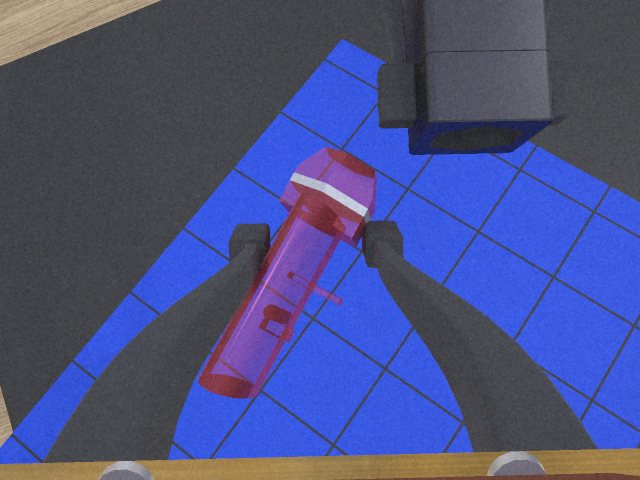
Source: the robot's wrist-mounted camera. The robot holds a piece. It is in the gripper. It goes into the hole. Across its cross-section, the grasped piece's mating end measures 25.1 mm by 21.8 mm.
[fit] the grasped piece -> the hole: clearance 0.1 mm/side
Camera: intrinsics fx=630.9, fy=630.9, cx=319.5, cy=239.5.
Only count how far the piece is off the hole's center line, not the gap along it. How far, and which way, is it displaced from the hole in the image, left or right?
33 mm left

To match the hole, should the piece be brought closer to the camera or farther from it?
Closer

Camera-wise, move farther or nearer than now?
Nearer

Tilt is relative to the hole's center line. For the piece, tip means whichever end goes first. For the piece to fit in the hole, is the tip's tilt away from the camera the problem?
Yes

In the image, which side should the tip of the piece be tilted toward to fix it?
Left
